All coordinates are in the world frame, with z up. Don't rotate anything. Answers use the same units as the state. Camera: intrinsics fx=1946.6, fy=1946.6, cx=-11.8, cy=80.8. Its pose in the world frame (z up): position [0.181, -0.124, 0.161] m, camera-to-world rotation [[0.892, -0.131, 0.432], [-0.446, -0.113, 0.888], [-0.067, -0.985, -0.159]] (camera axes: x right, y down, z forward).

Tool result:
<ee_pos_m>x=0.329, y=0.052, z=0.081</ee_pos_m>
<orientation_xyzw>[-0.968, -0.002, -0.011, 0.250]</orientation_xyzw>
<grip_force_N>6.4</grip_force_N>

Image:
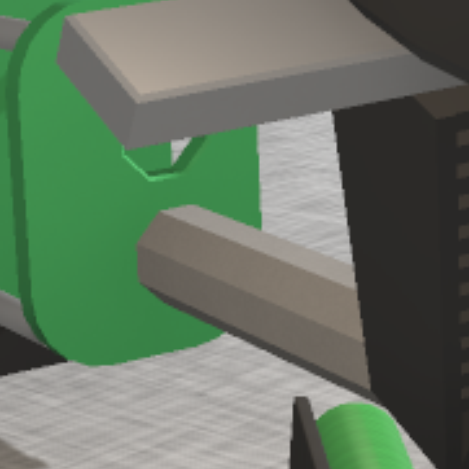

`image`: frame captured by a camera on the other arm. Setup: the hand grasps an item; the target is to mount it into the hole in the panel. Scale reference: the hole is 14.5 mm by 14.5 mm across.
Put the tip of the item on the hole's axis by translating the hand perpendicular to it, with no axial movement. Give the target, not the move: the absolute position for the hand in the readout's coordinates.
x=0.331, y=0.052, z=0.099
